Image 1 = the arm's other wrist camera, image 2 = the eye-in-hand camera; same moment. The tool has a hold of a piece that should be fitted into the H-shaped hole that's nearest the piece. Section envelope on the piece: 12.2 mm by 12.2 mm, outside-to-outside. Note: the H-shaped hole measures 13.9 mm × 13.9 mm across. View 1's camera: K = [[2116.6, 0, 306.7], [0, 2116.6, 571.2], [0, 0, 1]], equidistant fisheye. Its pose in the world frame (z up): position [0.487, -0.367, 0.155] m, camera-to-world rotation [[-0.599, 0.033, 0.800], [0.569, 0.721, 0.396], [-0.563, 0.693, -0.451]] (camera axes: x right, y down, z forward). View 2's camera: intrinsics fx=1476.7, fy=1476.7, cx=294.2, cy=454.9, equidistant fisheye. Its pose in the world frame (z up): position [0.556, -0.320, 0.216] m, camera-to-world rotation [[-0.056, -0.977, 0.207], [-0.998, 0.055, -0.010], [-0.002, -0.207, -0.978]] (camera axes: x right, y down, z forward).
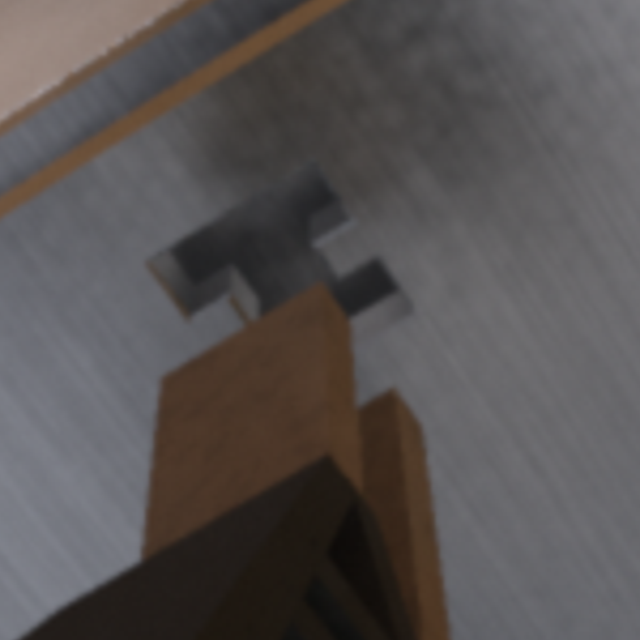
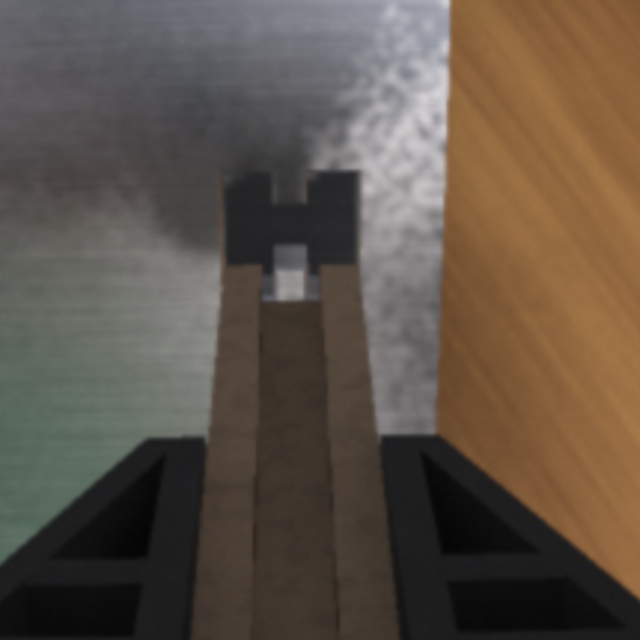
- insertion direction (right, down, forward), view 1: [-0.01, -0.51, 0.86]
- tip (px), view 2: (291, 323)
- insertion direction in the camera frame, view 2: [-0.01, -0.51, 0.86]
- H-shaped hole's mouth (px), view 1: (283, 289)
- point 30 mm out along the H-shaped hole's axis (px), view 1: (282, 484)
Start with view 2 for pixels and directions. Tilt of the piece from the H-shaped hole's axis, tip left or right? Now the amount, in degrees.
0°
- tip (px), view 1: (292, 399)
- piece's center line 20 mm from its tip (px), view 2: (293, 432)
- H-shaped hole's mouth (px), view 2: (290, 236)
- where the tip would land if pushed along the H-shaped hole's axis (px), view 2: (290, 243)
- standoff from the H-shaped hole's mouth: 19 mm
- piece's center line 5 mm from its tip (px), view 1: (293, 434)
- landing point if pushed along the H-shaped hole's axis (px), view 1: (292, 283)
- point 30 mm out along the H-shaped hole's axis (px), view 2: (291, 369)
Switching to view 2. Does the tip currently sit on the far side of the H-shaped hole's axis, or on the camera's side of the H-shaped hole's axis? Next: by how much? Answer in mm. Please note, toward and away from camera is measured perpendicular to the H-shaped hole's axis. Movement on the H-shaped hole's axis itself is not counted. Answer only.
1 mm to the far side
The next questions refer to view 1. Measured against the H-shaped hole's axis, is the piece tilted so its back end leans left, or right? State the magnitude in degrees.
0°
